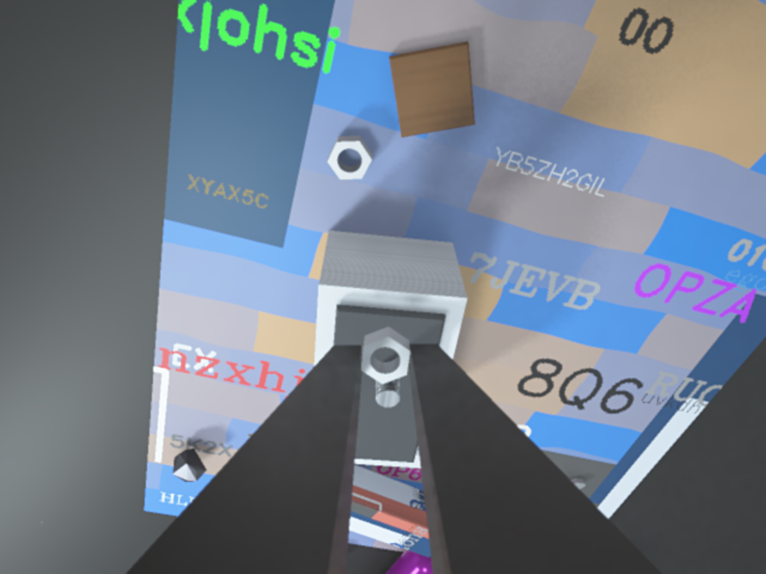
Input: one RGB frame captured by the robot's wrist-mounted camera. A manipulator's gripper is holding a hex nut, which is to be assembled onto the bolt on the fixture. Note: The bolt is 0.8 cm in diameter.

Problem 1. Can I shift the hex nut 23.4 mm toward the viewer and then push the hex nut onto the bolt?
Not yet. That move goes the wrong way. Tilt the hex nut's back end 12 deg away from the viewer, pivoting on its leading end. Shift the hex nut 23.4 mm away from the viewer. Then slide it straight on.
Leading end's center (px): (385, 349)
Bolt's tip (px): (387, 399)
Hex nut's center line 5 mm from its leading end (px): (385, 357)
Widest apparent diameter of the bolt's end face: 24 px
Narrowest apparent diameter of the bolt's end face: 17 px
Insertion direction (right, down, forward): [-0.01, -0.54, 0.84]
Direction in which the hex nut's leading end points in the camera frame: [0.01, -0.35, 0.94]
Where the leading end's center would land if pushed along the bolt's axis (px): (385, 341)
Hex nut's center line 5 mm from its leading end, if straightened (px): (385, 360)
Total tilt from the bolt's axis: 12 deg
